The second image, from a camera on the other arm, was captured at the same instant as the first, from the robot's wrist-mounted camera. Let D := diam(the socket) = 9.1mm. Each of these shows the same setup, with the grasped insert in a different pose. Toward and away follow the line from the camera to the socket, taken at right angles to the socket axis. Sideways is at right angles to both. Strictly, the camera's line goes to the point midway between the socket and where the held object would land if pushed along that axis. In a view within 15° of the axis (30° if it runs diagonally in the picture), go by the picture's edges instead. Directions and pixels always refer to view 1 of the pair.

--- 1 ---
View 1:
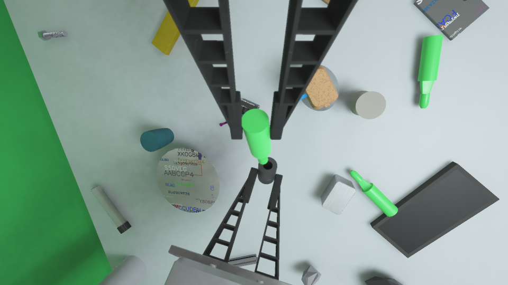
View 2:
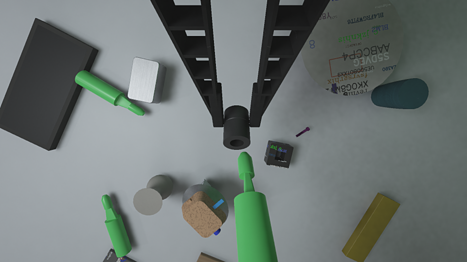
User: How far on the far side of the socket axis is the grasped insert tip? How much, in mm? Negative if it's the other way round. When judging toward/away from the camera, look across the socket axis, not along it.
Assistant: -0.7
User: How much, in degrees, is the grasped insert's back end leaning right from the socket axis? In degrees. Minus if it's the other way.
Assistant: -5.1
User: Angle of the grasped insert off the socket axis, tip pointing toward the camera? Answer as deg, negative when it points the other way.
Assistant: -9.6
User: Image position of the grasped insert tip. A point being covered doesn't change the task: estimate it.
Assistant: (263, 161)
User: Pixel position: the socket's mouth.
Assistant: (267, 165)
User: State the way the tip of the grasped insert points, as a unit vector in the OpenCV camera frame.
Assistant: [0.10, 0.40, 0.91]

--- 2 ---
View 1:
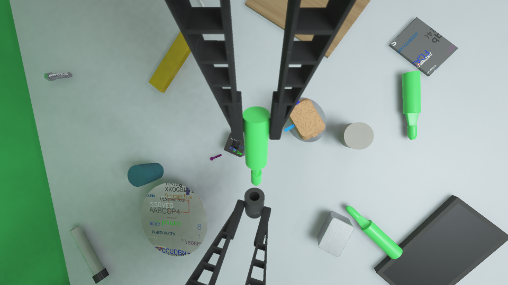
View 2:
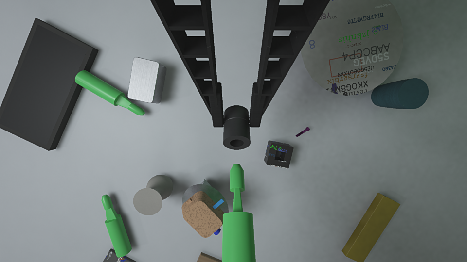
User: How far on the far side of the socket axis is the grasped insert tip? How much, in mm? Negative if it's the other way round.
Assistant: 4.5
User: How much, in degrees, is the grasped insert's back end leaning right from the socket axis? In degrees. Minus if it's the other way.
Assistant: -0.7
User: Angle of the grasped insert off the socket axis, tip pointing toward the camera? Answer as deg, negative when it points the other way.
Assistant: 0.0
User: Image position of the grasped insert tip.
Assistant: (256, 183)
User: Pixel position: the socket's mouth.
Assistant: (254, 196)
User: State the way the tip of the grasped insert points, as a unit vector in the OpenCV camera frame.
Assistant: [0.01, 0.70, 0.72]

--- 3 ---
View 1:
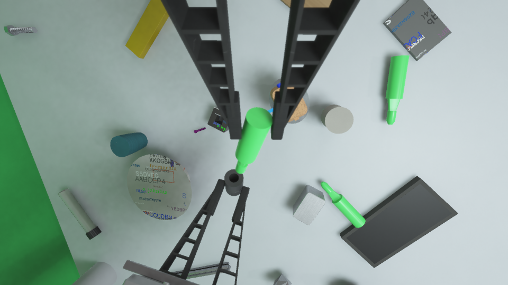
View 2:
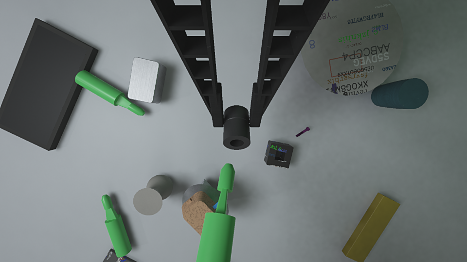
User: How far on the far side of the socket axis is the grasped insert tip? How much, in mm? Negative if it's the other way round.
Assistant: 0.0
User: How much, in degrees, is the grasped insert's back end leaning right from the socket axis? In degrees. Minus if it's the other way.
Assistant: 8.6
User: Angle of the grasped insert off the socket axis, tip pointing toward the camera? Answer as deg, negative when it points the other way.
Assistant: 0.1
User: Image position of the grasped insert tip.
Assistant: (239, 171)
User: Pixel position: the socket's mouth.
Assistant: (233, 177)
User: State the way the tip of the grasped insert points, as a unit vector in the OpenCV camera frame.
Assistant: [-0.21, 0.54, 0.82]

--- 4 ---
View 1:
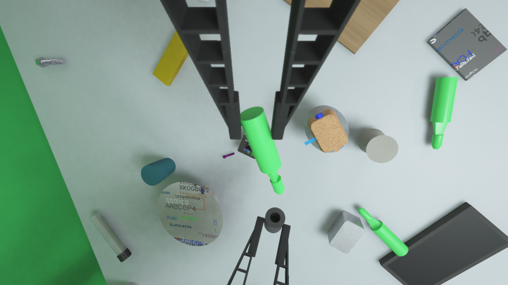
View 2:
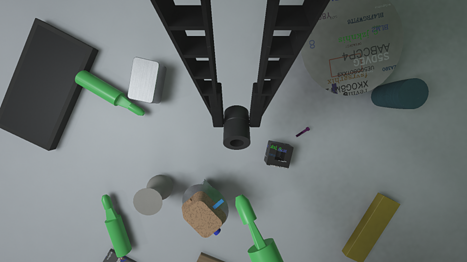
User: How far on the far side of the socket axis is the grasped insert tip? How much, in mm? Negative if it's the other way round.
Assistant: 12.2
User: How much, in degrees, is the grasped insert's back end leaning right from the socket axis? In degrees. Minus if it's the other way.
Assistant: -25.6
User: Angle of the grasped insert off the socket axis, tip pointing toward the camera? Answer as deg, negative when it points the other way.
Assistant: 14.4
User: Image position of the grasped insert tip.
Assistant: (280, 192)
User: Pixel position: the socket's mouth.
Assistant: (275, 217)
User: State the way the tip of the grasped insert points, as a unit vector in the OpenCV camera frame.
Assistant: [0.31, 0.78, 0.54]

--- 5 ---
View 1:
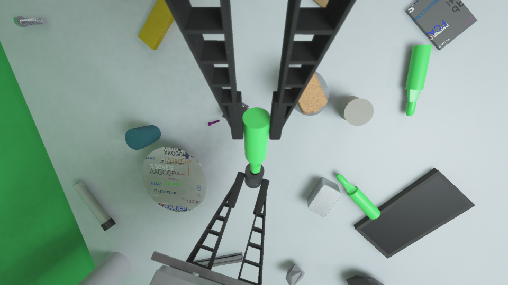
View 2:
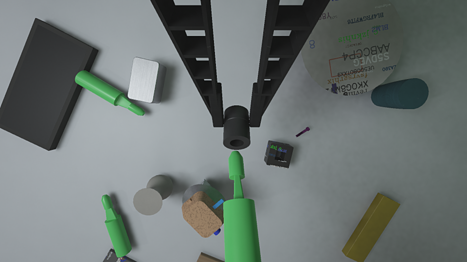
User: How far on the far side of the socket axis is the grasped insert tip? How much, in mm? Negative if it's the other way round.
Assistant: -4.2
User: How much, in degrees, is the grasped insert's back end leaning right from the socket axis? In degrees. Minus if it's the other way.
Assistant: -3.2
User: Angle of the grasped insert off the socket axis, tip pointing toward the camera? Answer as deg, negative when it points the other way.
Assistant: 1.5
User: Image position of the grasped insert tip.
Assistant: (255, 170)
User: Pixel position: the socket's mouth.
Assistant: (254, 170)
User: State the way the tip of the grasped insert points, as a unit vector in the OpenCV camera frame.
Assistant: [-0.01, 0.54, 0.84]
